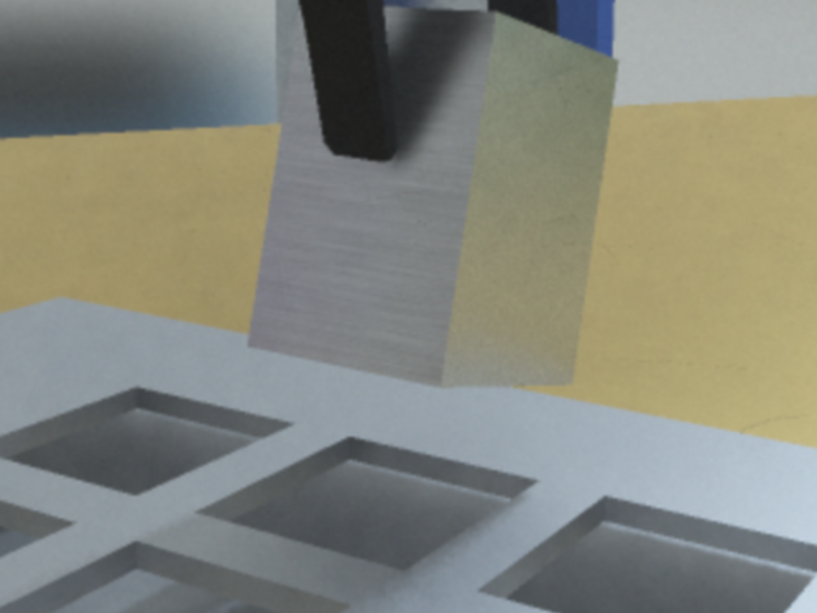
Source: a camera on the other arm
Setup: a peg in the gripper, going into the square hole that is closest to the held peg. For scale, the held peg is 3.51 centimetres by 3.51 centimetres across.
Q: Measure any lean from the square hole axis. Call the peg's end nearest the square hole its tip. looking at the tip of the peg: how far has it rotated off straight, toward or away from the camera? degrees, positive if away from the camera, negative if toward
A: -12°
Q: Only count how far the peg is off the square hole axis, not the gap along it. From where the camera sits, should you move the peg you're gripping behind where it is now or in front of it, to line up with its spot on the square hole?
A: In front
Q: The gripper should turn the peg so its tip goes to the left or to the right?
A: So the tip goes to the right.
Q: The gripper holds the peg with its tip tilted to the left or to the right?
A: The tip is tilted to the left.
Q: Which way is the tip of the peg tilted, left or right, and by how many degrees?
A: Left, 8 degrees
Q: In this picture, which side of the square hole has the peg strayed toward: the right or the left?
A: It has strayed toward the right.
